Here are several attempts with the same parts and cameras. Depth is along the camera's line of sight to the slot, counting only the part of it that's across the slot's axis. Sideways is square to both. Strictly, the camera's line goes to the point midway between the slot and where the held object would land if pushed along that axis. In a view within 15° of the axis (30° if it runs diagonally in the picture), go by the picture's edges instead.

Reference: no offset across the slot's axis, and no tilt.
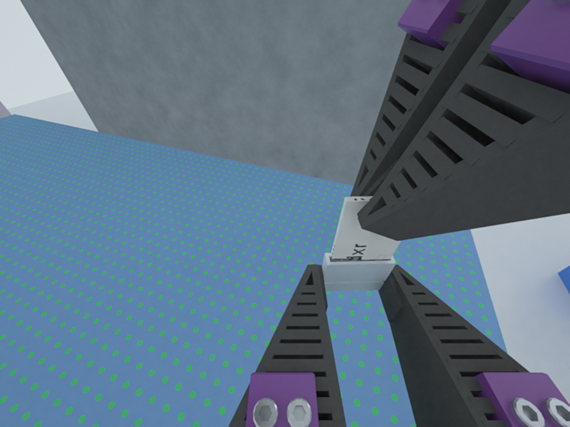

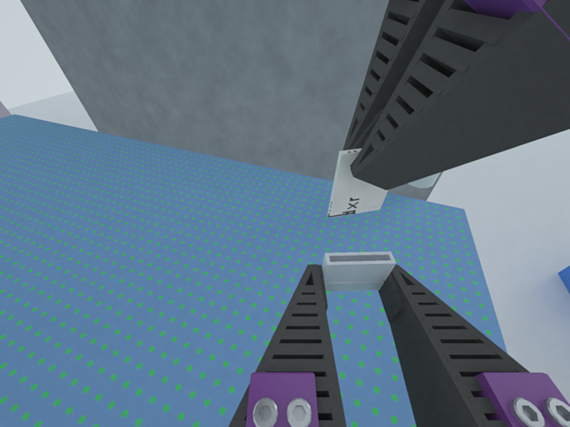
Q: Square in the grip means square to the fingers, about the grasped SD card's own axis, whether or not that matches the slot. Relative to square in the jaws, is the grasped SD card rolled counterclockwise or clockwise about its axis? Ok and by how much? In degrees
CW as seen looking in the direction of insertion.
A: counterclockwise, 10 degrees
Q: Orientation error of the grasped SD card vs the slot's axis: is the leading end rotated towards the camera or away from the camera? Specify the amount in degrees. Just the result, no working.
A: away, 3 degrees
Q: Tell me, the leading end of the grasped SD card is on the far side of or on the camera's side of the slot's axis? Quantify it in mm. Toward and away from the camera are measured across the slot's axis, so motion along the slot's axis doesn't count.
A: far side, 17.5 mm
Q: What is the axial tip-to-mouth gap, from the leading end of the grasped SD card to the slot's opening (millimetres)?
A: 7.1 mm

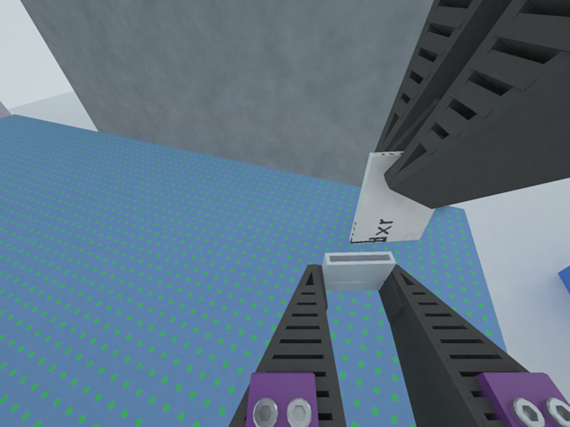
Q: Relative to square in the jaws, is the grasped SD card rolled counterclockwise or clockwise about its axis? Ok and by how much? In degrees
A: counterclockwise, 7 degrees
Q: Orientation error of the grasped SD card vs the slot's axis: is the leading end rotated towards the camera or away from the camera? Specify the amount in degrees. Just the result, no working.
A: towards, 4 degrees
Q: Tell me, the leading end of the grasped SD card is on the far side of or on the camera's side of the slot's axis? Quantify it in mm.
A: camera's side, 0.8 mm
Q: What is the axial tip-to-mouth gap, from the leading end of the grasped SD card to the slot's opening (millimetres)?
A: 15.9 mm

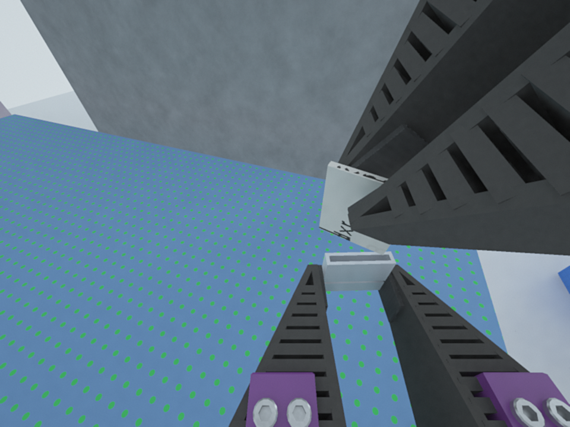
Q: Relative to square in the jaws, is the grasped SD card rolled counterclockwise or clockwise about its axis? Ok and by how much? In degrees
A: clockwise, 30 degrees
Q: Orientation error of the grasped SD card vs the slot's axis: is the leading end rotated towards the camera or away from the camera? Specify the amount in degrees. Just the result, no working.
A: away, 10 degrees
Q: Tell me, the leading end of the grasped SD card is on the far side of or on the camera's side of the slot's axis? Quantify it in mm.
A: camera's side, 3.4 mm
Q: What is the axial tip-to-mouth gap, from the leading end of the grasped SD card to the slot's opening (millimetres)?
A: 12.6 mm

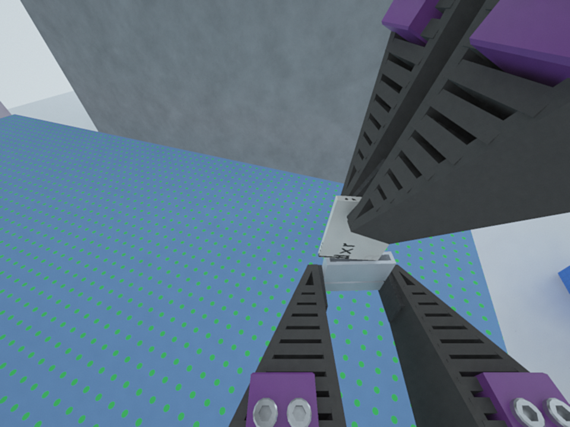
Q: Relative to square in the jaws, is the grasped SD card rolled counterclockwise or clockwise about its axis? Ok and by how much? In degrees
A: clockwise, 3 degrees
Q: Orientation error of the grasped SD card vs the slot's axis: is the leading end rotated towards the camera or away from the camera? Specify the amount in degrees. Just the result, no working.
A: away, 1 degree
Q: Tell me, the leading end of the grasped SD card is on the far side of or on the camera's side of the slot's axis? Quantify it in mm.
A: camera's side, 2.5 mm
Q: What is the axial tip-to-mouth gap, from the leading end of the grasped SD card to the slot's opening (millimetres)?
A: 0.9 mm

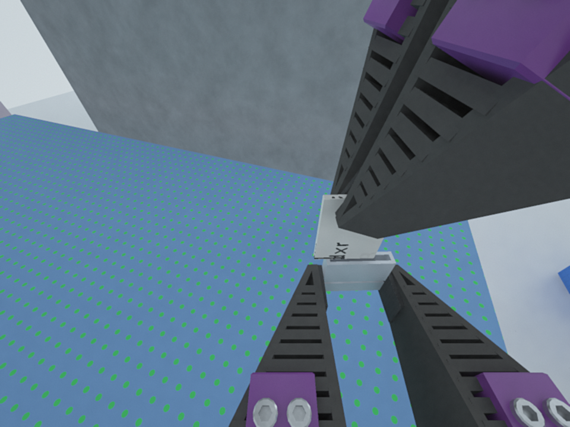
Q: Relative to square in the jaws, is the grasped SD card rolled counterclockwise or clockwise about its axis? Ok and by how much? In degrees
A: 0 degrees
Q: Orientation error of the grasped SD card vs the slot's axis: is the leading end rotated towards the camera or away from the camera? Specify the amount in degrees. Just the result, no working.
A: 0 degrees
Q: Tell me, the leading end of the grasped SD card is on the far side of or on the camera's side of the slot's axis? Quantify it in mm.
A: camera's side, 3.3 mm
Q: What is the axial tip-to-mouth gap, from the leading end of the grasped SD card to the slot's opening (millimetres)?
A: 1.0 mm

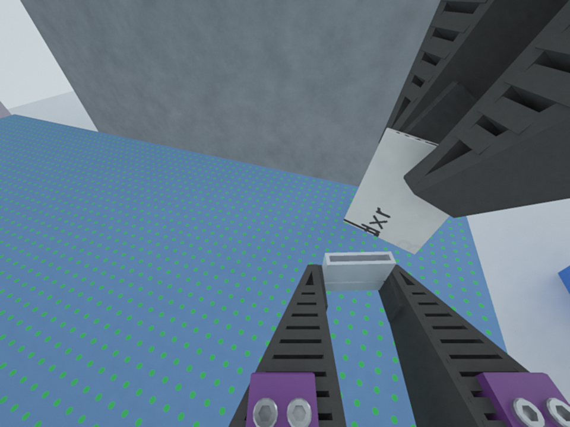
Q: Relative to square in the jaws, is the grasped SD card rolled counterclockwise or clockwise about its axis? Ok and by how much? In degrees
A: clockwise, 31 degrees
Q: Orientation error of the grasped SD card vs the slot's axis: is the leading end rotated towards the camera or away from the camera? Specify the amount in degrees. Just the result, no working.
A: towards, 7 degrees
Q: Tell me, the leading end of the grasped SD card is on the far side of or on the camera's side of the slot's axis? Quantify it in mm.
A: camera's side, 3.7 mm
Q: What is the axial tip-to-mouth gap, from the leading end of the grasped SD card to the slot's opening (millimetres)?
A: 19.7 mm
